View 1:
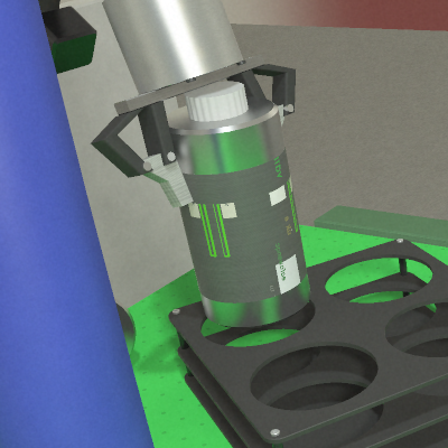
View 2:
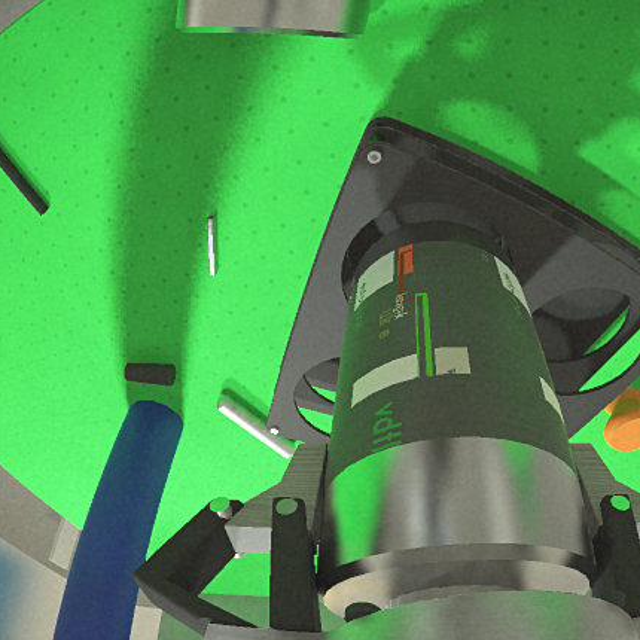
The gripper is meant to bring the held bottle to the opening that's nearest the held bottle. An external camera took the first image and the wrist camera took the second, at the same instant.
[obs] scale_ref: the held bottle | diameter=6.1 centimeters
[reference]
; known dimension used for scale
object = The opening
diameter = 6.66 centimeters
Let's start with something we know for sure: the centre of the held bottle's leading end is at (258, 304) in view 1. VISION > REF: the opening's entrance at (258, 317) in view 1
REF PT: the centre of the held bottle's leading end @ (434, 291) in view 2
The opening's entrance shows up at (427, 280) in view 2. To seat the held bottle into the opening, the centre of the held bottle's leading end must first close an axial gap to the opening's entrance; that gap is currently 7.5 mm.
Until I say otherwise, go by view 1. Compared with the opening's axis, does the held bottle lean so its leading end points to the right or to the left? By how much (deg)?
0 degrees
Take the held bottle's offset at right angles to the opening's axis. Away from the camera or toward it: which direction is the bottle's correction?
Toward the camera.
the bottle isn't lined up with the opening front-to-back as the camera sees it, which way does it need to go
forward, toward the camera
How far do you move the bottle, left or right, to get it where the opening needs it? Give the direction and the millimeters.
1.7 mm left
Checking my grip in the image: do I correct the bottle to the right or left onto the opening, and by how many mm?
Left, 1.7 mm
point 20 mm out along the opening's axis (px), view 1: (251, 286)
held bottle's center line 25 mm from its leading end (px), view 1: (250, 265)
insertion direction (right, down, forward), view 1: [0.08, 0.87, 0.49]
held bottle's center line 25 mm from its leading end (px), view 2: (438, 334)
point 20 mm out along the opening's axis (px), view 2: (430, 311)
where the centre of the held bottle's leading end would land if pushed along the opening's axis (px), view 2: (433, 280)
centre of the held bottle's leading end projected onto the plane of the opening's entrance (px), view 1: (260, 315)
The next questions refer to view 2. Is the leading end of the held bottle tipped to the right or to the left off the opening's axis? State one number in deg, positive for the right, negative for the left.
0
